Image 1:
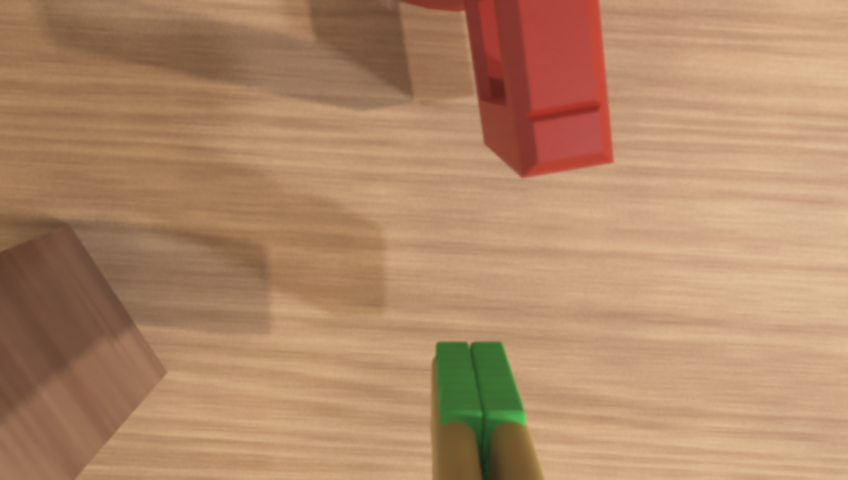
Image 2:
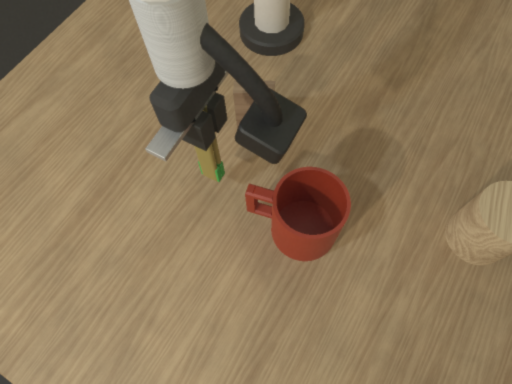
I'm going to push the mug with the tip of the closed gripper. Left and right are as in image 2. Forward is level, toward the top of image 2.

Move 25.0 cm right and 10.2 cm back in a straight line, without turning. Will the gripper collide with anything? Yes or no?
Yes
